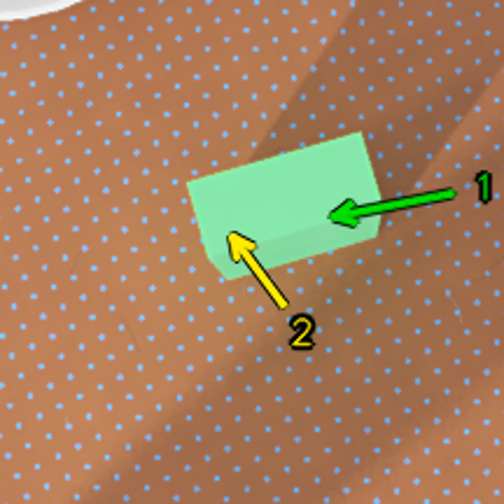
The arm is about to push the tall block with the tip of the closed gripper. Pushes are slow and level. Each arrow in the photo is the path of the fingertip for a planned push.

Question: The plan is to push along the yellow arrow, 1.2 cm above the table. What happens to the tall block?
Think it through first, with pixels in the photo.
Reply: The push goes from (283, 305) to (233, 237).
In the photo, it goes mostly up.
The center of mass is at (289, 211). Projected to the push's height, it's at (291, 223).
The push's line passes left of the center of mass.
Pushing up, left of the center of mass, turns it clockwise.
Answer: It slides, and turns clockwise by about 40° (seen from above).
